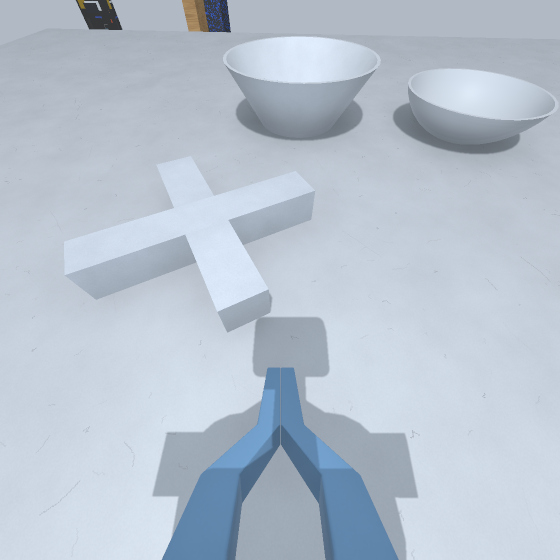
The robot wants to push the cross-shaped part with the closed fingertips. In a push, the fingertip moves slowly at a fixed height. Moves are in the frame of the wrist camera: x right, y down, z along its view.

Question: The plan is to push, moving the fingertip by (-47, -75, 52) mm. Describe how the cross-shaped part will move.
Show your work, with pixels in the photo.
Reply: The push goes from (280, 376) to (212, 236).
In the photo, it goes mostly up.
The center of mass is at (205, 229). Projected to the push's height, it's at (203, 222).
The push's line passes through the center of mass.
Pushing up, through the center of mass, slides it with almost no turn.
Answer: It slides along with almost no turn.
